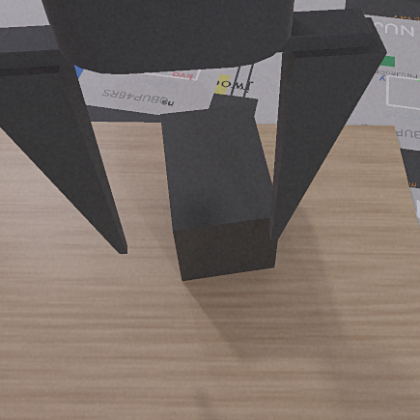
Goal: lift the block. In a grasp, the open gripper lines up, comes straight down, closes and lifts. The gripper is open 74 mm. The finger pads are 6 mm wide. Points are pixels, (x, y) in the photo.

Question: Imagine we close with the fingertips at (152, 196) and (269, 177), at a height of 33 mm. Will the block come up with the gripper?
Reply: Yes.
